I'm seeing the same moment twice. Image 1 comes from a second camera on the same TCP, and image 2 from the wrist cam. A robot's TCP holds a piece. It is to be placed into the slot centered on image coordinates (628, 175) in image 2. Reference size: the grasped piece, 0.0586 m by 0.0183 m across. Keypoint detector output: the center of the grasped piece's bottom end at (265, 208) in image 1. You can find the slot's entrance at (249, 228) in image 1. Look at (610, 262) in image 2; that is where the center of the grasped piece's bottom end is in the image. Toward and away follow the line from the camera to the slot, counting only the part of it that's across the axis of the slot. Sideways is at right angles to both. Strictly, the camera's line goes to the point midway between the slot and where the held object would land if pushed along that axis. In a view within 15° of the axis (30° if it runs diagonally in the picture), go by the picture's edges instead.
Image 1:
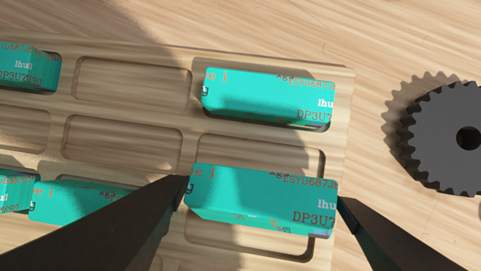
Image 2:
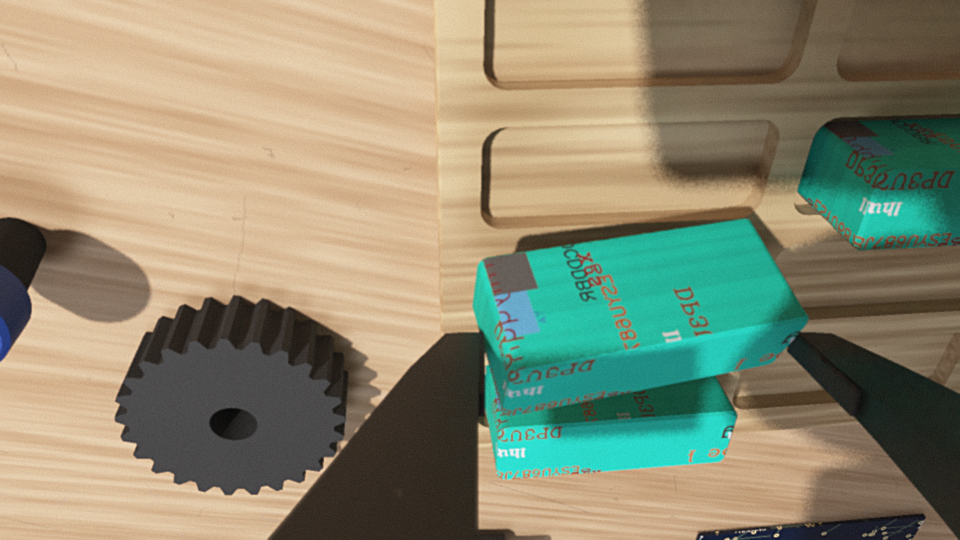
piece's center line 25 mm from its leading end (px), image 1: (258, 192)
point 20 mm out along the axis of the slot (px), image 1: (246, 237)
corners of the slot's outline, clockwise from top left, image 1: (189, 193), (318, 214), (312, 264), (182, 242)
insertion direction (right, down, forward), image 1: [0.09, 0.08, 0.99]
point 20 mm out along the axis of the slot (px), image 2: (658, 222)
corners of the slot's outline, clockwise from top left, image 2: (481, 127), (785, 118), (757, 217), (480, 230)
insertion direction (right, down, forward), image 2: [-0.11, -0.56, 0.82]
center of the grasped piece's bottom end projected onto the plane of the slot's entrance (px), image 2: (593, 227)
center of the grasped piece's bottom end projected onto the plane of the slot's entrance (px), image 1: (266, 204)
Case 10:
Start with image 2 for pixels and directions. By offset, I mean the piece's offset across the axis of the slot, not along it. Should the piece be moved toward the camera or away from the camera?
toward the camera
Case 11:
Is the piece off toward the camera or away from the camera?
away from the camera
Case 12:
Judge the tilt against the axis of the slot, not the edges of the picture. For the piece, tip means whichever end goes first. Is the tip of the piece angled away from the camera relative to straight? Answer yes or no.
no
